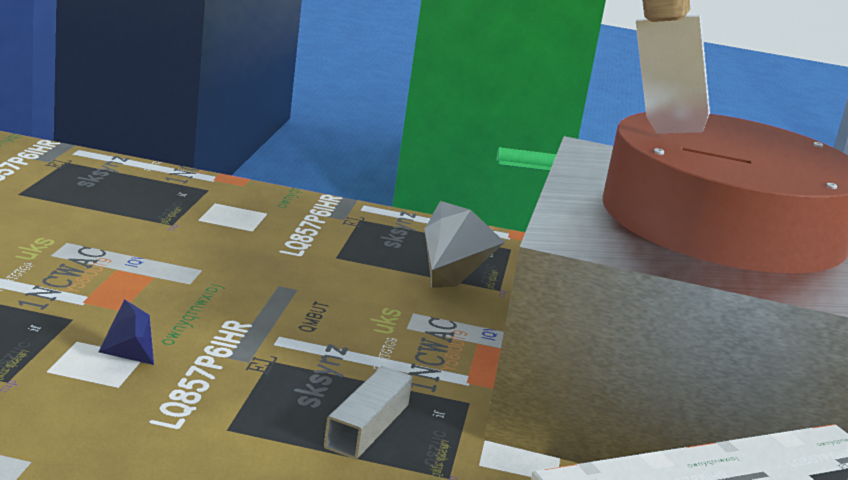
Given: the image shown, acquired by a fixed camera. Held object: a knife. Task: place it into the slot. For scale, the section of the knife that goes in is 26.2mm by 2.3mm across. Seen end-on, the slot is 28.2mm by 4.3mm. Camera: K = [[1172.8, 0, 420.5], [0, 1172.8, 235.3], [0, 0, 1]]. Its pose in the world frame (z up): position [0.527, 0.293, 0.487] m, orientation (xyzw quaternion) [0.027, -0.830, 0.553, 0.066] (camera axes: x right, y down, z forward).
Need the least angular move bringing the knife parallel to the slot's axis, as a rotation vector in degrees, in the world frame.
[1, -19, 0]
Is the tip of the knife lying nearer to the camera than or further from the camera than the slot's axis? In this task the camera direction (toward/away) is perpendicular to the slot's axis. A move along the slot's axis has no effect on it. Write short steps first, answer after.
Lower end at [679, 132], slot at [716, 155]
Gap along the axis ≈ 4.6 mm
Pushed straight in, it lands at [677, 142]
Its miss has a component of 4.0 px further from the camera
Scale that way ≈ 0.65 px/mm
Offset = 4.0 / 0.65 = 6.2 mm
Final answer: further
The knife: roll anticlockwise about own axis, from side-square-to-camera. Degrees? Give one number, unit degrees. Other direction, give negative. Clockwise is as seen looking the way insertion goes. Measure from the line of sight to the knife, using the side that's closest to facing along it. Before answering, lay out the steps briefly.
Across its lower end, its midline runs from [657, 133] to [702, 131]
Square to the camera, that would run from [656, 135] to [703, 129]
So it's rolled about 14° clockwise
Final answer: -14
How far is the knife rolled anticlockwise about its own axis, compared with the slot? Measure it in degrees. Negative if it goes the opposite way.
-11
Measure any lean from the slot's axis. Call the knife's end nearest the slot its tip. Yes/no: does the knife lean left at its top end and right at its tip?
yes
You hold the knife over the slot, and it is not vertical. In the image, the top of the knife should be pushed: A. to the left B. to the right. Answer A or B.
B
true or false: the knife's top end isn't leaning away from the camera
true
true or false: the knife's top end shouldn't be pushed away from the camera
false
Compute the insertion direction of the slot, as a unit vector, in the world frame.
[0.00, 0.00, -1.00]
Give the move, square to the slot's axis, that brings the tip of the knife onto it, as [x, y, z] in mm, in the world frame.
[-14.1, 11.0, 0.0]
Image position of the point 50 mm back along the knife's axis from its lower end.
[667, 17]
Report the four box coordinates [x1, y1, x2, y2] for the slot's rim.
[682, 147, 750, 163]
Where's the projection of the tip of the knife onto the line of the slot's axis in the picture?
[718, 144]
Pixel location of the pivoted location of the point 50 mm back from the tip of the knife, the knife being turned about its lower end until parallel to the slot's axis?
[706, 15]
